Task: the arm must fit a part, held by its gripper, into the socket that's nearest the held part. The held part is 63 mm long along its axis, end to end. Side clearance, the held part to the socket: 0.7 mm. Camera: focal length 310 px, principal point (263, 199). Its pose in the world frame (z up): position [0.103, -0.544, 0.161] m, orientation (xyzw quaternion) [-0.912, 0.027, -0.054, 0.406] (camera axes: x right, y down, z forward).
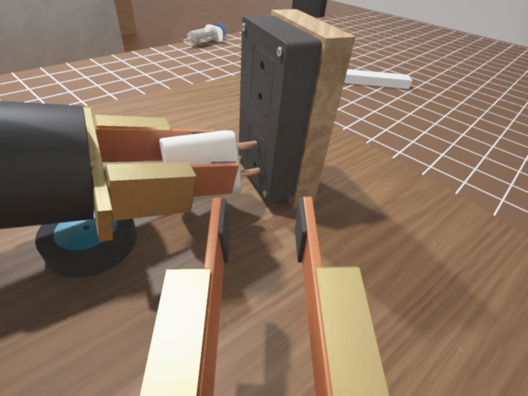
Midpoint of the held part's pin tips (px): (258, 157)
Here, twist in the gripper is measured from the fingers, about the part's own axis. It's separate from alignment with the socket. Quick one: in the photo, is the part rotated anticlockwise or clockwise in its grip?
It's rotated anticlockwise in its grip.
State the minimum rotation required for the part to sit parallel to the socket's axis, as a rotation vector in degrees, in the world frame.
[0, -1, 2]
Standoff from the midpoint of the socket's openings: 1.3 mm
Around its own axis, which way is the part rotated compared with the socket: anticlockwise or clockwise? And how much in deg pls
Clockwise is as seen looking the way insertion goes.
Anticlockwise, 27°
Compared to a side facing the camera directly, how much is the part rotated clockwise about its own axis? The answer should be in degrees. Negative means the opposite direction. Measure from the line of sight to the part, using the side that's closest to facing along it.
9
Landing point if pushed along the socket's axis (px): (259, 157)
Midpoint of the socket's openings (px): (256, 154)
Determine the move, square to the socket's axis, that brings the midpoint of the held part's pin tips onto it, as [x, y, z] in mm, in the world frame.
[-2.2, 6.0, -2.2]
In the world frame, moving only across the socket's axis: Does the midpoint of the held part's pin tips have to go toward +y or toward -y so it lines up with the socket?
+y
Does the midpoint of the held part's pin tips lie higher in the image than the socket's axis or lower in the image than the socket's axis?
Lower
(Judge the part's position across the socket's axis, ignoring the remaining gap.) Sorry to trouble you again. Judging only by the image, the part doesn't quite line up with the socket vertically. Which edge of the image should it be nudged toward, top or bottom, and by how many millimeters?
Top, 2.1 mm
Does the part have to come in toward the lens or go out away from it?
out
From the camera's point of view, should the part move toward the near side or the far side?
Toward the far side.
